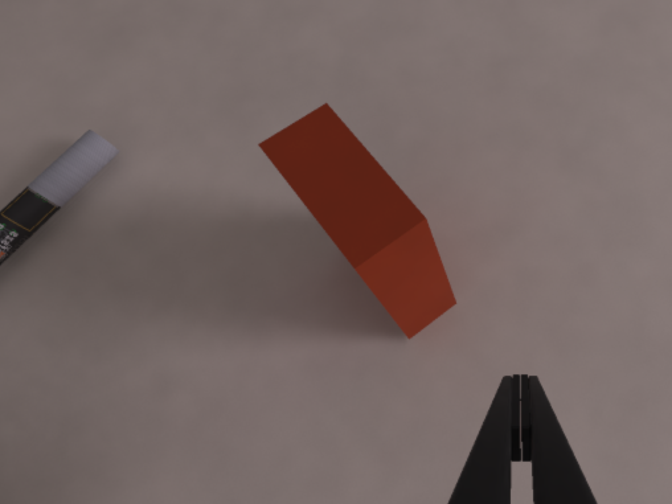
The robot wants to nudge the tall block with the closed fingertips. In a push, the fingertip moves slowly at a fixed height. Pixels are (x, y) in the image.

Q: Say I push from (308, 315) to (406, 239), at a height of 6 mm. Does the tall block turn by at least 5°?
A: Yes
